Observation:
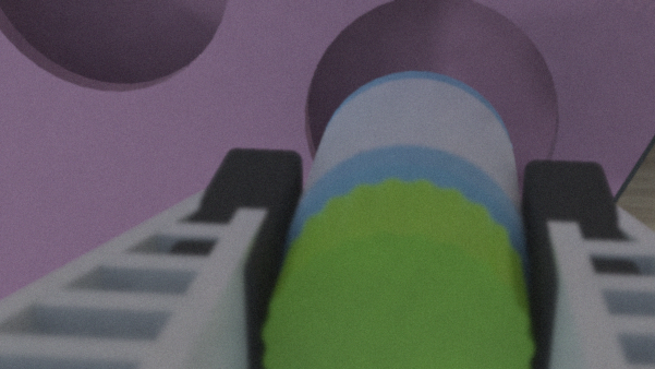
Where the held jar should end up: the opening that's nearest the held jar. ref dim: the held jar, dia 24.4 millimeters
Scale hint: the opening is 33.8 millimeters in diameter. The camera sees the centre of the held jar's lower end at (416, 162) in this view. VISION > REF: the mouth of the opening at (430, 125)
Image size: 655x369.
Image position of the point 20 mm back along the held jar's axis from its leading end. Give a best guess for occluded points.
(409, 225)

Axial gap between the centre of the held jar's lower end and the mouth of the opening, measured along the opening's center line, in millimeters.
9 mm

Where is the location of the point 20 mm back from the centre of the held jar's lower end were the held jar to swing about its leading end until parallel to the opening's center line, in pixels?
(409, 225)

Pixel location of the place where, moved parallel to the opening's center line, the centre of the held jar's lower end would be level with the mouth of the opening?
(418, 140)

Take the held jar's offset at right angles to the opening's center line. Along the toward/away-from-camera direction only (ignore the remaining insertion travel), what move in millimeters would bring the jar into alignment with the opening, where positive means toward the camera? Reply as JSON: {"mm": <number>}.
{"mm": 2}

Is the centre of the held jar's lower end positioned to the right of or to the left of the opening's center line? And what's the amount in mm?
1 mm left

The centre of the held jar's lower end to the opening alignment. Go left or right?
right

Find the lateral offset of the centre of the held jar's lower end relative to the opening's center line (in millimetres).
3
